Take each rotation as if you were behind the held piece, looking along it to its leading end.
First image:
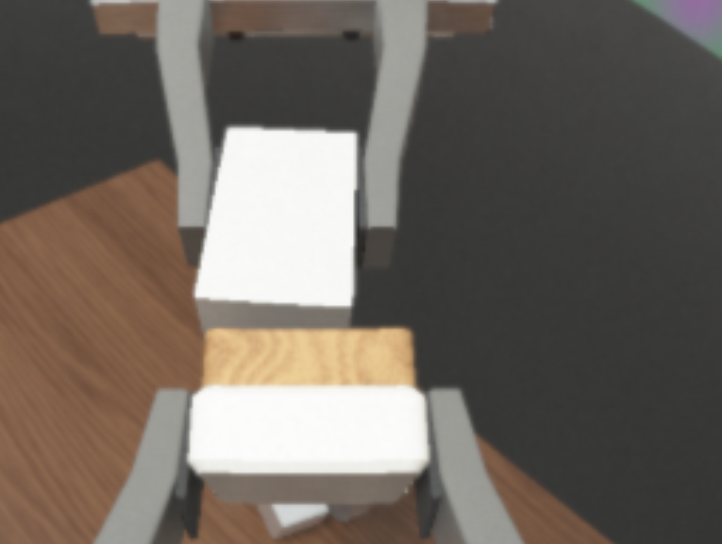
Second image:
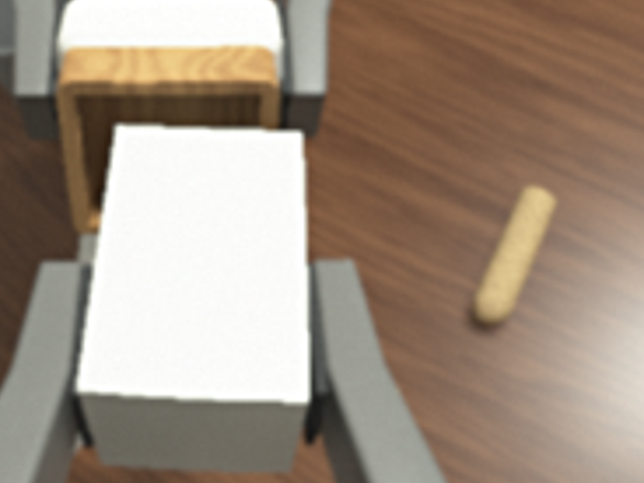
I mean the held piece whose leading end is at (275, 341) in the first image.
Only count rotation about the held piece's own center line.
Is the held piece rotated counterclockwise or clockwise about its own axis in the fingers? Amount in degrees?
0°
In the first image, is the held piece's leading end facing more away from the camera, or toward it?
Toward
